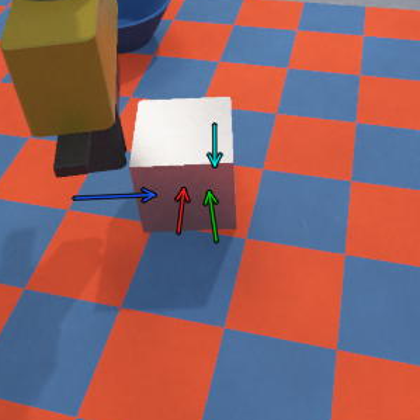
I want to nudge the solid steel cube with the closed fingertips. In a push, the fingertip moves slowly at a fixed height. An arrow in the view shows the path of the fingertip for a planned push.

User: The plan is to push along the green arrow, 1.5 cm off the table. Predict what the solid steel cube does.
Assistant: It slides, and turns counterclockwise by about 15° (seen from above).
